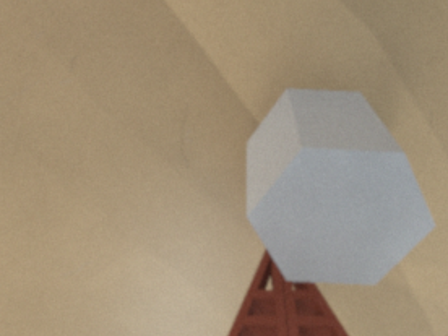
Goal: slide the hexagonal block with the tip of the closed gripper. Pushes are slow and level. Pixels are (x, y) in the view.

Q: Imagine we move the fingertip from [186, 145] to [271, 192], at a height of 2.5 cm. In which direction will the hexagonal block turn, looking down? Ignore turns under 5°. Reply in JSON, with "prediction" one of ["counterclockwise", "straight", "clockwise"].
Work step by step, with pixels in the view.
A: In the view, it goes mostly right.
The center of mass is at [326, 177]. Projected to the push's height, it's at [332, 193].
The push's line passes below the center of mass.
Pushing right, below the center of mass, turns it counterclockwise.
Answer: {"prediction": "counterclockwise"}
